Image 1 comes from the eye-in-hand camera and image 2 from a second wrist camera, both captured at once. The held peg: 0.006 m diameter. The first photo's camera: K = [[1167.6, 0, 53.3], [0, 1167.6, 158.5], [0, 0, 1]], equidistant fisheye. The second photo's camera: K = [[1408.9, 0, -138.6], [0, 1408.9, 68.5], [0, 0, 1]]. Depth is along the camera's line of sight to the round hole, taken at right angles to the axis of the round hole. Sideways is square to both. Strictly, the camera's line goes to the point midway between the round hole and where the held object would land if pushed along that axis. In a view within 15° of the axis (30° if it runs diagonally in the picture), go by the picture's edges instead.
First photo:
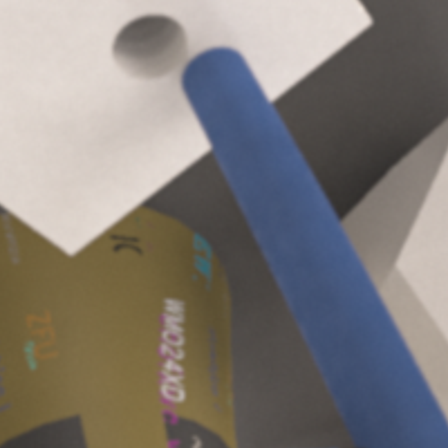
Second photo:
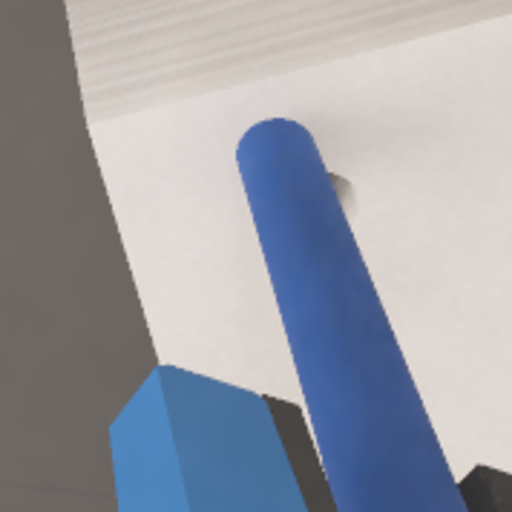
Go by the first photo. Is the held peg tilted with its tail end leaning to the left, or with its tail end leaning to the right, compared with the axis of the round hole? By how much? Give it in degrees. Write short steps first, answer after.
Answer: Tip at [214, 75]
30 mm back along its center line: [353, 339]
If it were straight, that would be at [320, 331]
The difference has a component of 30.0 px to the right
At about 15.01 px/mm, that's 30.0 / 15.01 = 2.0 mm
Its tail end leans asin(2.0 / 30) = 4° that way, so its tip points to the left
=> Right, 4 degrees

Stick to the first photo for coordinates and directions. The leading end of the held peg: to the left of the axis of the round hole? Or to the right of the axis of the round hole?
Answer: Right

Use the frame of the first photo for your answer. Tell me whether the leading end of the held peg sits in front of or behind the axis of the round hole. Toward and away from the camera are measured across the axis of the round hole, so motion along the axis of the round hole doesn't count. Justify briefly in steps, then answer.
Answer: The first photo: tip at [214, 75], round hole at [150, 47]
The second photo: tip at [276, 153], round hole at [317, 207]
Let g be the gap along the axis, d the offset away from the first photo's camera, and s the offset to the right in the first photo
s ≈ 4.1 mm
In the first photo it looks 4.1 mm out along the axis: 0.57 g + 0.82 d - 0.03 s = 4.1
In the second photo it looks -4.8 mm out along the axis: 0.58 g - 0.71 d - 0.4 s = -4.8
Solving: g = 0.5 mm, d = 4.8 mm
=> Behind

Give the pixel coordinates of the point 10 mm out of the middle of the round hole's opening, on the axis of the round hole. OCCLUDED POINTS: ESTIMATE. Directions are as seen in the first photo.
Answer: [176, 118]

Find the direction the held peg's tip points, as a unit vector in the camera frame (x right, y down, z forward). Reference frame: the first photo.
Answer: [-0.22, -0.64, 0.74]

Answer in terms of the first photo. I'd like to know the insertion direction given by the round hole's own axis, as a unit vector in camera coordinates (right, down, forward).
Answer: [-0.13, -0.61, 0.78]

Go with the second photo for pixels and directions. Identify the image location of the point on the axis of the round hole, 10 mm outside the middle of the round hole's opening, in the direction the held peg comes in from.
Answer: [350, 282]

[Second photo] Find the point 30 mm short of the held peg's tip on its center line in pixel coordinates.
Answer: [356, 384]

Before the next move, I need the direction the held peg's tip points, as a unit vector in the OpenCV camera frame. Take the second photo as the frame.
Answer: [0.12, -0.38, 0.92]

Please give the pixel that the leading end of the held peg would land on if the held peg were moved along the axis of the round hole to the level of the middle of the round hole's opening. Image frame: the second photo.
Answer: [274, 150]

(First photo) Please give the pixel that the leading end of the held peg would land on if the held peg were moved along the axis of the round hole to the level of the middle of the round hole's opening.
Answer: [213, 72]
